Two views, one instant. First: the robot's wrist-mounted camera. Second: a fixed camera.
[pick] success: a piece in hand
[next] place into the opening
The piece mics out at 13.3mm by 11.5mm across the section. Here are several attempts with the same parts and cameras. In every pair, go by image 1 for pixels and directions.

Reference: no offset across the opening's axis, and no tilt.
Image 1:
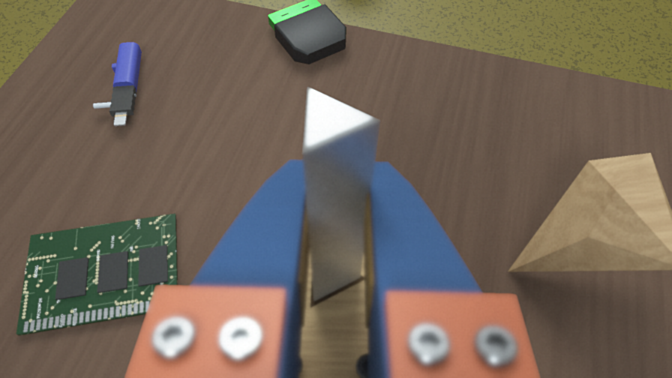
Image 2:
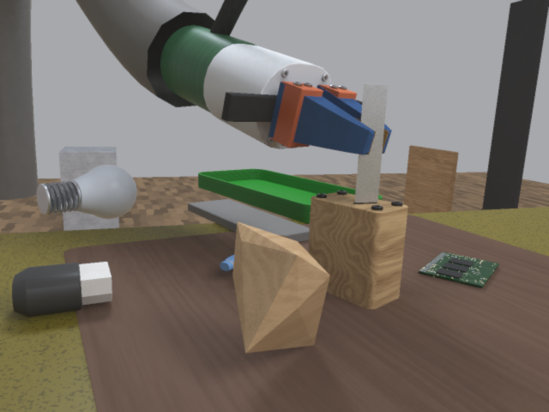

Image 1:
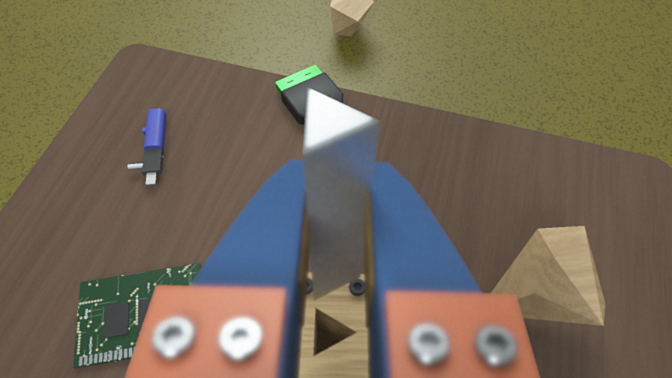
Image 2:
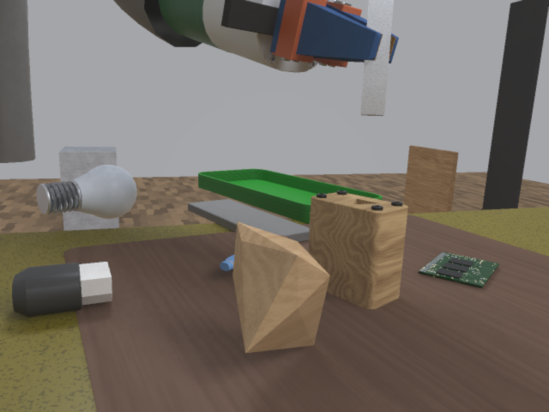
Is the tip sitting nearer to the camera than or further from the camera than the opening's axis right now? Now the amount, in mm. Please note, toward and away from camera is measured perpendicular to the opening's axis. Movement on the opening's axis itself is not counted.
nearer, 0.3 mm
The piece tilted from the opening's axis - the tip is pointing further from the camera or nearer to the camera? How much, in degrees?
0 deg
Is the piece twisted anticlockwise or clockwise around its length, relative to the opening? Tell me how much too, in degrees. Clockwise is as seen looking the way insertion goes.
0 deg
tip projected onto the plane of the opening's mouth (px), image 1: (330, 332)
